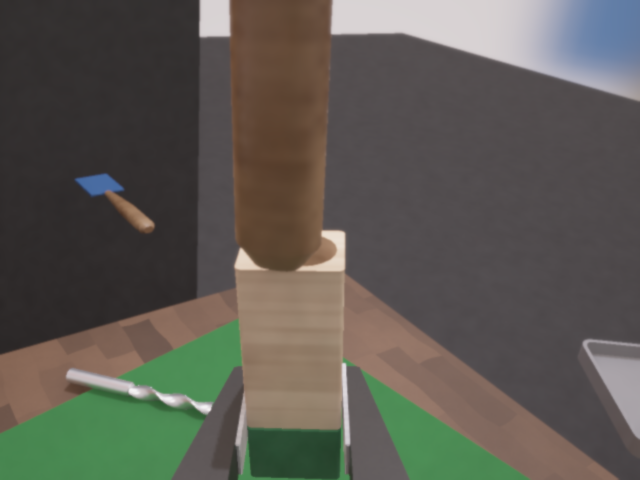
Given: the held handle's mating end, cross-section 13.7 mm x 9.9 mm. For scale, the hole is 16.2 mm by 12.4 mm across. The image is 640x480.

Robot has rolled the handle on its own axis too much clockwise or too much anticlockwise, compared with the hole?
clockwise

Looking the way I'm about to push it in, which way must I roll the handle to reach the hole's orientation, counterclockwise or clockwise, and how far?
Counterclockwise, 8.9°.

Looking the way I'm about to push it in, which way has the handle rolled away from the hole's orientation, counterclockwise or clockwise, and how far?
Clockwise, 8.9°.

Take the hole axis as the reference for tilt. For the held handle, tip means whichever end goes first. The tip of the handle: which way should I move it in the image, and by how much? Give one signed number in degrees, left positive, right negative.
-2.3°

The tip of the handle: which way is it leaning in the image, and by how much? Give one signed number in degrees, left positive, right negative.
2.3°

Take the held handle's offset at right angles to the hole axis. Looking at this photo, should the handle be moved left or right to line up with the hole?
It should be moved right.

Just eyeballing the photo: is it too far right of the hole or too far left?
It's too far left.

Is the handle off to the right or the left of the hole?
It's off to the left.

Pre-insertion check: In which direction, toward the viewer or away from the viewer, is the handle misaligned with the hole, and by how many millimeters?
Toward the viewer, 11.0 mm
